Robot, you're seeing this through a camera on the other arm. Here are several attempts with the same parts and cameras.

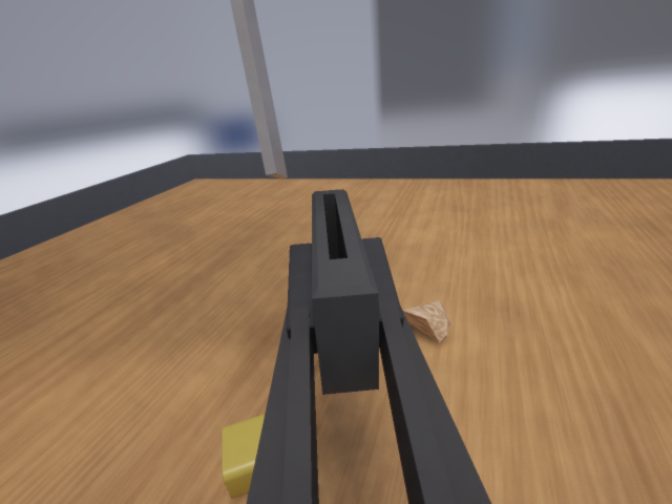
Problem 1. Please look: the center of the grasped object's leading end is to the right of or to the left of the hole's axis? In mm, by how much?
18.6 mm left
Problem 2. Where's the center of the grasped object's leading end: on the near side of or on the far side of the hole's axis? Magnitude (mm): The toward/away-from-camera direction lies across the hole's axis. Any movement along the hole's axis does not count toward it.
10.6 mm to the far side
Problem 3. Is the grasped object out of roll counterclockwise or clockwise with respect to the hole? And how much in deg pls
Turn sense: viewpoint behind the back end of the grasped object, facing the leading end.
3 degrees counterclockwise
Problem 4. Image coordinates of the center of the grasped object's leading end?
(279, 176)
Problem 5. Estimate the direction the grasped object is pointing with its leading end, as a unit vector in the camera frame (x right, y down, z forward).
[0.16, 0.96, 0.21]

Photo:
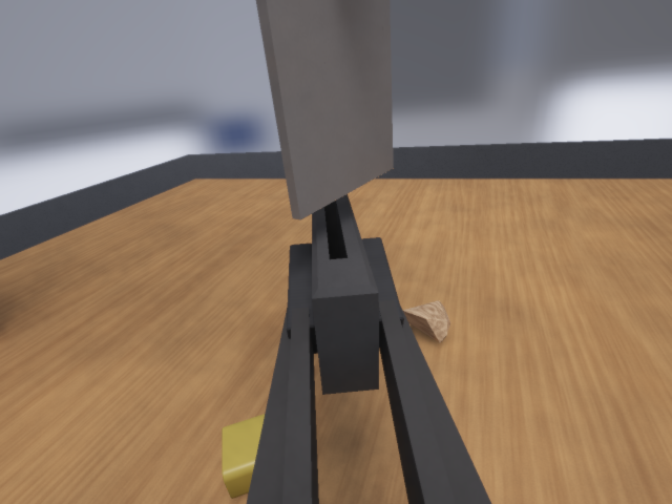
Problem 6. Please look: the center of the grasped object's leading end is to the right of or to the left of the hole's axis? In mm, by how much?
7.7 mm right
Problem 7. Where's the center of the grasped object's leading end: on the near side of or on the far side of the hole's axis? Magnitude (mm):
0.3 mm to the far side
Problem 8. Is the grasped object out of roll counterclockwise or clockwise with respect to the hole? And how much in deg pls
38 degrees clockwise
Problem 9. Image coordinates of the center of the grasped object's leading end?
(351, 189)
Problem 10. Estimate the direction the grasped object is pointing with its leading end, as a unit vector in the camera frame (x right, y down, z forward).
[0.10, 0.89, 0.45]

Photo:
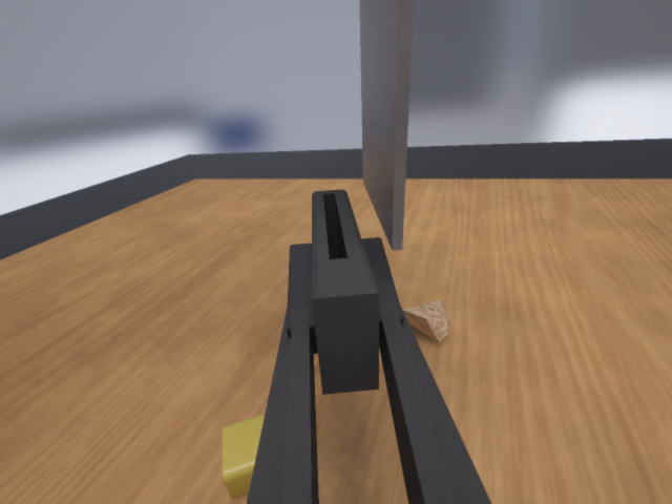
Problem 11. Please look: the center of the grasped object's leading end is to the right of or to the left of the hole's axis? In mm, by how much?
17.7 mm right
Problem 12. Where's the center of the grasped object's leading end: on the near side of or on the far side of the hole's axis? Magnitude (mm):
2.6 mm to the far side
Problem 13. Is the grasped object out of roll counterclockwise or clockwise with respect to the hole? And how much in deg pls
0 degrees
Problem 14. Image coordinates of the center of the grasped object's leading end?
(378, 209)
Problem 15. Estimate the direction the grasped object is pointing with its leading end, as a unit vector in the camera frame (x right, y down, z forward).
[0.06, 0.86, 0.51]

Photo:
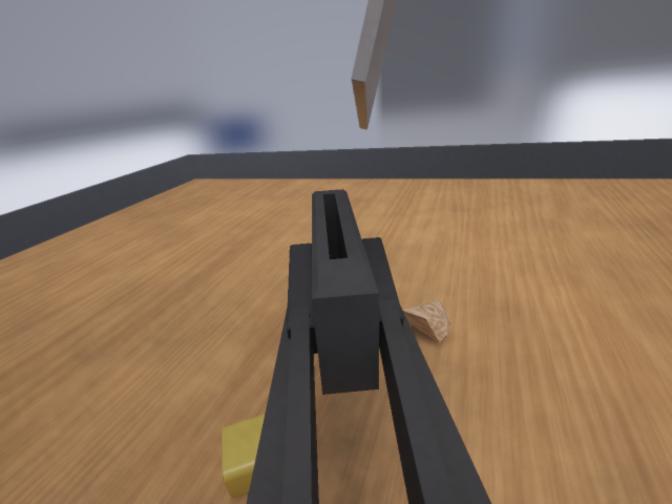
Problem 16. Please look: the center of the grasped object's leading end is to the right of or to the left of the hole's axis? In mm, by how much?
11.6 mm right
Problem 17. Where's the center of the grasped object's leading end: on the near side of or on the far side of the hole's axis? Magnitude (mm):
8.7 mm to the near side
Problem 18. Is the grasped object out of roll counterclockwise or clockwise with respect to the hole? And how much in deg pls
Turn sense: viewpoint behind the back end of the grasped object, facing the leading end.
11 degrees clockwise
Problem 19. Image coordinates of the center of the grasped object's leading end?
(361, 112)
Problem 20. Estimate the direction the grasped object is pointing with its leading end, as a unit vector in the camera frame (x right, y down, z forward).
[-0.22, 0.95, 0.21]

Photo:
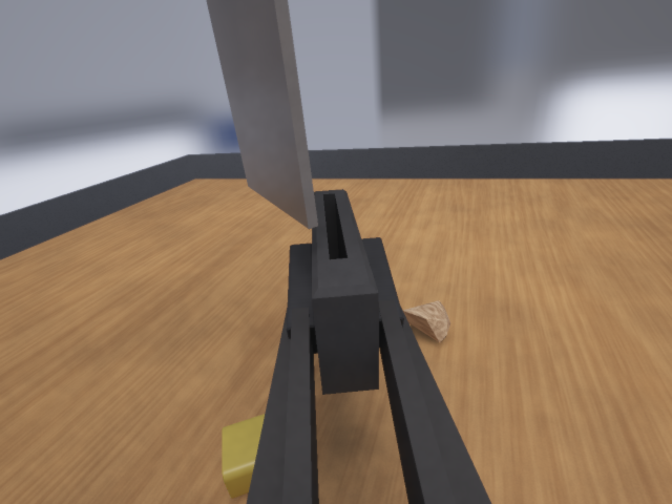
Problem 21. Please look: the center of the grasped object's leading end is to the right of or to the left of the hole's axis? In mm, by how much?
20.3 mm left
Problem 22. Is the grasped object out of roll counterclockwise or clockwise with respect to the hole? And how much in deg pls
26 degrees counterclockwise
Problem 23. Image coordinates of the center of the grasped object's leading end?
(276, 202)
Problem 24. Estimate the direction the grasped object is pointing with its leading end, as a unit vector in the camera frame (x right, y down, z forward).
[0.10, 0.89, 0.45]

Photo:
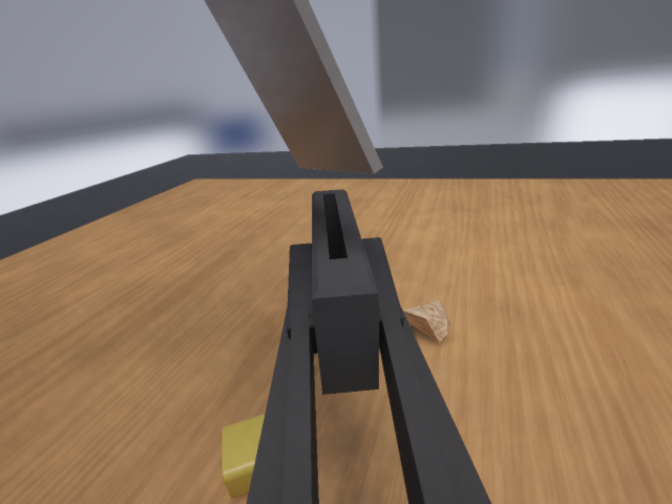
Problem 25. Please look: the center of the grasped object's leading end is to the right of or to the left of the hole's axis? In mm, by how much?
0.9 mm right
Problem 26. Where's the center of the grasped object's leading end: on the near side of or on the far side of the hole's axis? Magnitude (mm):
2.4 mm to the near side
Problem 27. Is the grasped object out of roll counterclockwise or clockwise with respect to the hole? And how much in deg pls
23 degrees counterclockwise
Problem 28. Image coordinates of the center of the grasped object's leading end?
(331, 167)
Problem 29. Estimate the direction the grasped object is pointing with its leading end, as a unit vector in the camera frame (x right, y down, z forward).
[0.46, 0.78, 0.43]

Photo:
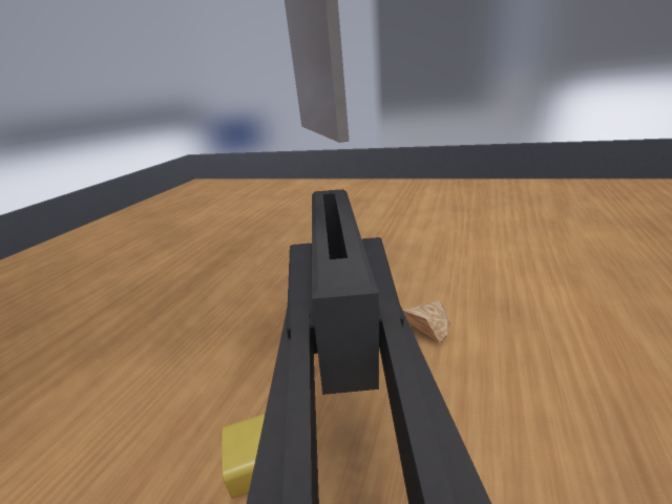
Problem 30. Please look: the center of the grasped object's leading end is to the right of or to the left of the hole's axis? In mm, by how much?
2.2 mm left
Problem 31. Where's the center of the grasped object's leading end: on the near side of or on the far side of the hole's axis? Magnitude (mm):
12.2 mm to the far side
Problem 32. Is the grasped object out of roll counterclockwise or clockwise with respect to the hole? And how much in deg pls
12 degrees counterclockwise
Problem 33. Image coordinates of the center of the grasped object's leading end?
(320, 132)
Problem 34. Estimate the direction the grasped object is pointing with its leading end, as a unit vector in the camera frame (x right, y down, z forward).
[0.10, 0.89, 0.44]

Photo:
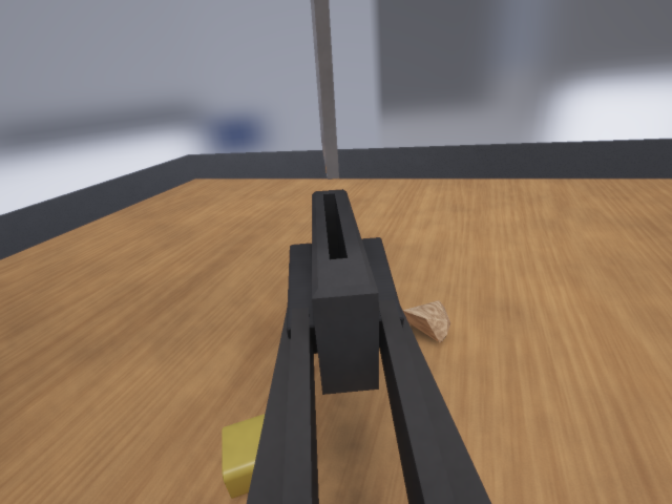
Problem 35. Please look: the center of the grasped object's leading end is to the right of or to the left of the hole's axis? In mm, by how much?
0.0 mm
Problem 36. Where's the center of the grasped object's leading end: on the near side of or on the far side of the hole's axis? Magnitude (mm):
0.0 mm
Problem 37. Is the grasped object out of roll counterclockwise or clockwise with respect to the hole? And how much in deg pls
0 degrees
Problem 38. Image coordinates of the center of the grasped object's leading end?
(328, 156)
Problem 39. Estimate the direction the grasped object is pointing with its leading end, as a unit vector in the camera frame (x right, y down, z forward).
[0.06, 0.89, 0.45]
